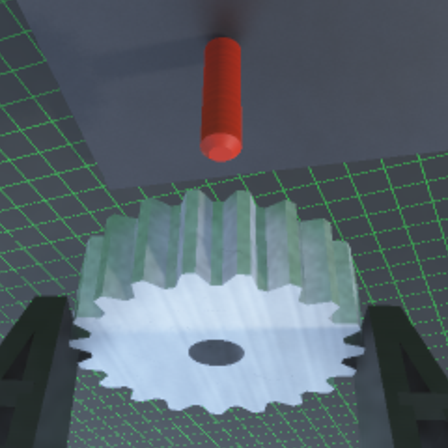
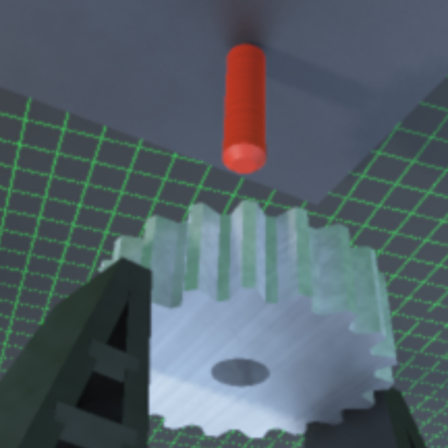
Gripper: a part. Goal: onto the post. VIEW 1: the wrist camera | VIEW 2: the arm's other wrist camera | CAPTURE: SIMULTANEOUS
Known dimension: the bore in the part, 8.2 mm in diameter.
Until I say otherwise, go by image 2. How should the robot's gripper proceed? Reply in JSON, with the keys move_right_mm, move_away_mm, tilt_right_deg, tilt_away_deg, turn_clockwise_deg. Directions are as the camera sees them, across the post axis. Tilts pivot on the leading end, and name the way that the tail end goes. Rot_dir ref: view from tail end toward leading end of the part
{"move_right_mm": 0.0, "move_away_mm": -0.1, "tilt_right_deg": 0, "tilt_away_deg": 0, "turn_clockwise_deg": 0}
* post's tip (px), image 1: (220, 154)
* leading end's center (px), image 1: (218, 273)
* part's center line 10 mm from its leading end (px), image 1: (216, 332)
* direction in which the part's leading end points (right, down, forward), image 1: [0.03, -0.68, 0.73]
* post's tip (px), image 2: (244, 165)
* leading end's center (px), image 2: (241, 289)
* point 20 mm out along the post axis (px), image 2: (242, 261)
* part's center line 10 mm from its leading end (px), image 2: (240, 350)
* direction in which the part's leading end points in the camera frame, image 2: [0.03, -0.68, 0.73]
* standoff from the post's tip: 25 mm
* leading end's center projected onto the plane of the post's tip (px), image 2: (244, 165)
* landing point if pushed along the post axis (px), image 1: (220, 153)

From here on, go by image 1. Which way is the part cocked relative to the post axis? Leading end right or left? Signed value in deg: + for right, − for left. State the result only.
0
